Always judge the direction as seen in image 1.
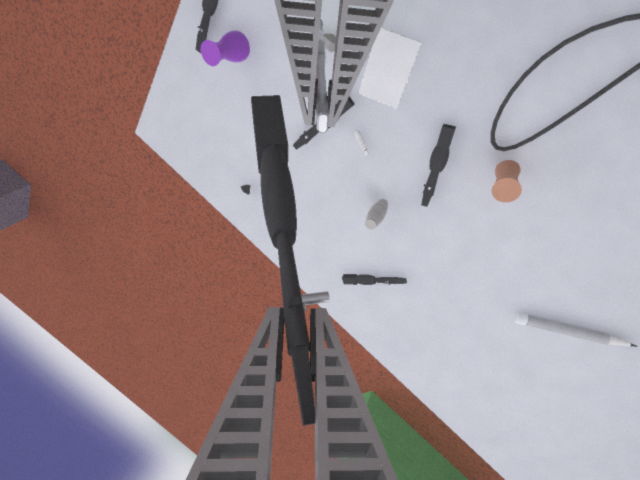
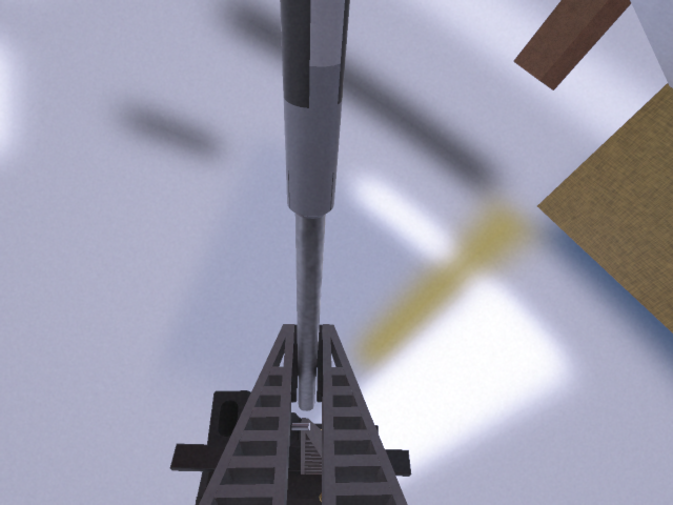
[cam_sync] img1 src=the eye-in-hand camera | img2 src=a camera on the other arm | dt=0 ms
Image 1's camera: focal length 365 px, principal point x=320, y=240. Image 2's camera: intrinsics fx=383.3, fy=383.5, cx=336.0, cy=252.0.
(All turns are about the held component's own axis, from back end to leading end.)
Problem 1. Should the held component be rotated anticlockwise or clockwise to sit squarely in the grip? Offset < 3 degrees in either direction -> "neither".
neither
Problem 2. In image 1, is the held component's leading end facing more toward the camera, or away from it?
away
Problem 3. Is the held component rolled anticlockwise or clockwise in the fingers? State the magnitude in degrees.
clockwise, 1 degree
